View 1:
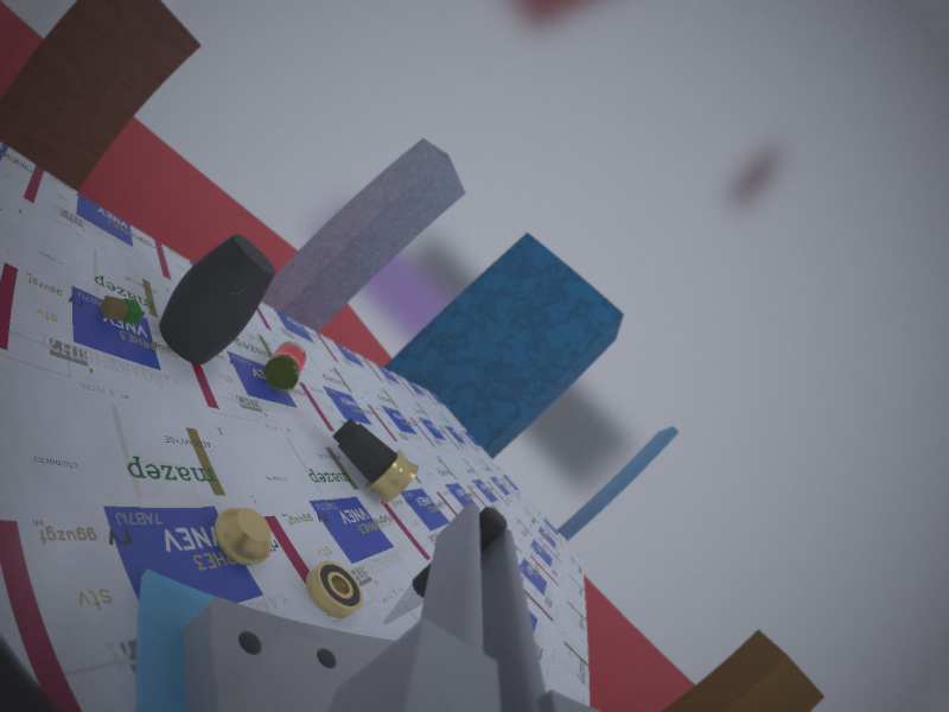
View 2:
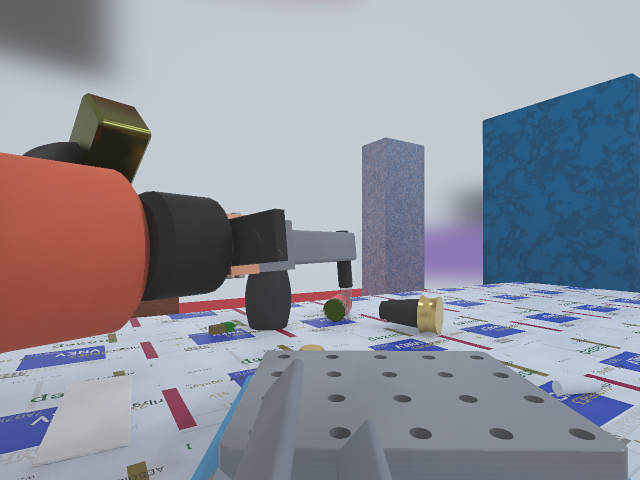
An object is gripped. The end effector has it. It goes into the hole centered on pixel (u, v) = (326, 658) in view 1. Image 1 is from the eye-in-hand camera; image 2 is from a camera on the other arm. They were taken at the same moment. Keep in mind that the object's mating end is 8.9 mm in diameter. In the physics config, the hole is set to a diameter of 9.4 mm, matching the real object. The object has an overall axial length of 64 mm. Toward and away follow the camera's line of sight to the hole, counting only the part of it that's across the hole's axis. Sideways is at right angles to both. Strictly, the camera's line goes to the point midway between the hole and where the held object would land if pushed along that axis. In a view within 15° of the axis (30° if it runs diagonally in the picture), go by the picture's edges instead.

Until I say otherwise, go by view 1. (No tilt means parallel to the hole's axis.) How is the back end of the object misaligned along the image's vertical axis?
Tilted up

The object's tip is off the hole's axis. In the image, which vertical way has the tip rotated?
Down

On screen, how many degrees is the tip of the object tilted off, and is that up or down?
5°, down

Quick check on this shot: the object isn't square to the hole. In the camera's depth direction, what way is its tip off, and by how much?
Away from the camera, 2°

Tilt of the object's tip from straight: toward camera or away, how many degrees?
Away, 2°

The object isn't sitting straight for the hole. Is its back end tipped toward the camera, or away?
Toward

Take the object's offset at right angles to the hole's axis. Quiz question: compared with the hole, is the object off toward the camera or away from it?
Away from it
